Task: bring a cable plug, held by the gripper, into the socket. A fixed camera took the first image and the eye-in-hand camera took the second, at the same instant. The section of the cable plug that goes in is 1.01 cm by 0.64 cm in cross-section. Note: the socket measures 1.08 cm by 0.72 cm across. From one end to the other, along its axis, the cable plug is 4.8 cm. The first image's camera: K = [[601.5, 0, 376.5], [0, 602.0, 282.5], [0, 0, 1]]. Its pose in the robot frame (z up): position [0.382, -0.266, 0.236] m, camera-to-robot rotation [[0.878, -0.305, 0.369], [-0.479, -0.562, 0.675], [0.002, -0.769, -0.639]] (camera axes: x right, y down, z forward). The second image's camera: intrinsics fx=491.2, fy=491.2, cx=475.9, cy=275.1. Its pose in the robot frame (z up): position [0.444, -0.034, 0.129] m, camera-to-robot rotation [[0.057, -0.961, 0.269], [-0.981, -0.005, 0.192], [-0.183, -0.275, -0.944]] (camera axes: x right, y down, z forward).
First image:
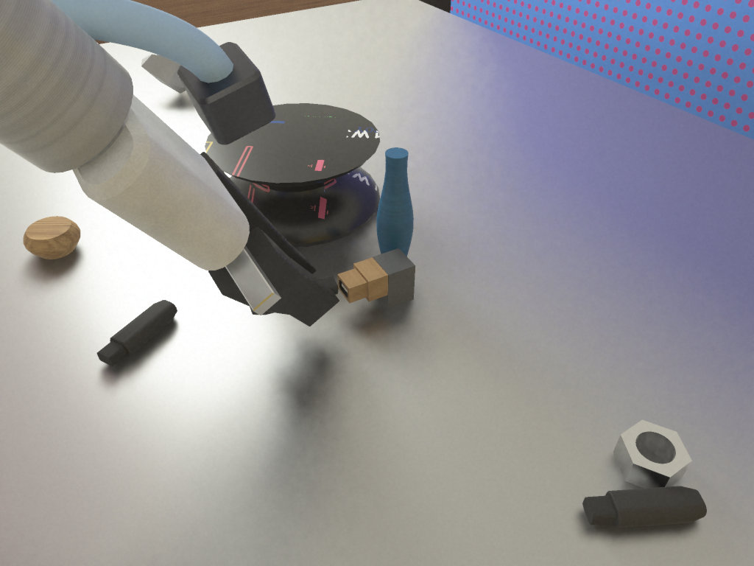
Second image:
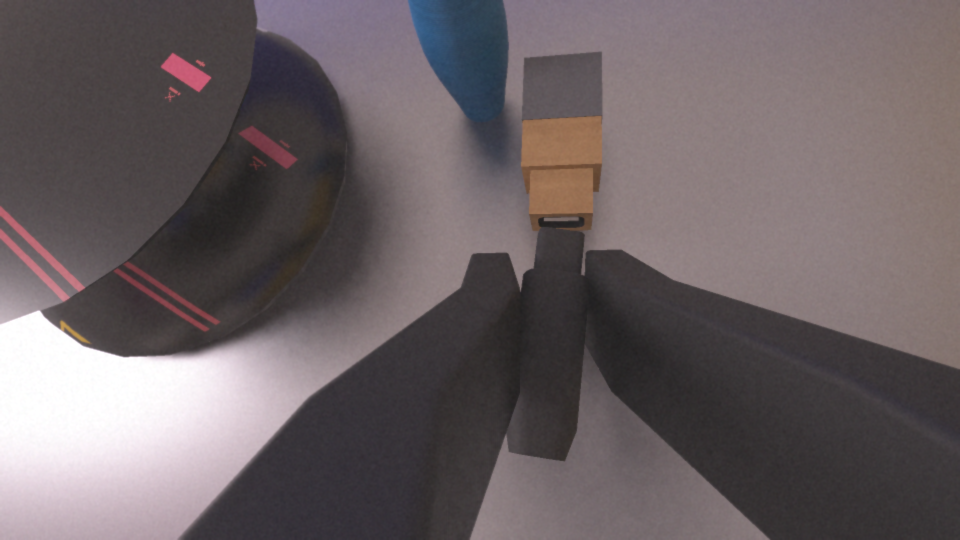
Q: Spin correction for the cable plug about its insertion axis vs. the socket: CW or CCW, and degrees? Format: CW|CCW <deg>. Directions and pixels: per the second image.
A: CCW 10.6

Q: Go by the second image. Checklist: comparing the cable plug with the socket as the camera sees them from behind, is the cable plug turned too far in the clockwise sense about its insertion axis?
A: Yes

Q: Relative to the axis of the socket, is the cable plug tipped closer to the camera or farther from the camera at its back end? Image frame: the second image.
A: closer

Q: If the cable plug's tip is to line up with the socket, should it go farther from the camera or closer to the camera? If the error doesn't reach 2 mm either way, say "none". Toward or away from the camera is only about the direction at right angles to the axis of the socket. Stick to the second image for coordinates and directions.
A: farther

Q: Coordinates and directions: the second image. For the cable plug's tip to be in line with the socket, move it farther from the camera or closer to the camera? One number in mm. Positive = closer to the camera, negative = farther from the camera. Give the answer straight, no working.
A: -5.0

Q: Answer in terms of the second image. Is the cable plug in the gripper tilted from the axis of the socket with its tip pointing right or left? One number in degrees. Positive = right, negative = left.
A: 5.1

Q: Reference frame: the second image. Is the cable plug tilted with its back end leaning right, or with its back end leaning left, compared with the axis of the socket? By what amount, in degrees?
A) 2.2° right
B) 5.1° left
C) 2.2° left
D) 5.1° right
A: B
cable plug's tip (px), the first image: (335, 284)
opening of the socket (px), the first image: (343, 288)
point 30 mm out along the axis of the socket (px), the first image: (293, 305)
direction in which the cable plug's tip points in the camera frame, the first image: [0.92, -0.22, 0.34]
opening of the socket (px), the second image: (561, 222)
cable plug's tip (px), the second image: (560, 234)
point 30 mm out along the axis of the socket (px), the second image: (559, 348)
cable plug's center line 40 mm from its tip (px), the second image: (540, 416)
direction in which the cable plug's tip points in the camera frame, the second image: [0.15, -0.94, 0.29]
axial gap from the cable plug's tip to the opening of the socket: 4.9 mm
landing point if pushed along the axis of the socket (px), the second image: (561, 214)
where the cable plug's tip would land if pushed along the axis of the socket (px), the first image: (343, 282)

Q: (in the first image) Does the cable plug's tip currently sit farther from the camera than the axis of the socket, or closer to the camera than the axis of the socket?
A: closer

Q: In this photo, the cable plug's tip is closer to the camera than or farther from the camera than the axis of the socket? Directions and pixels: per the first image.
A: closer
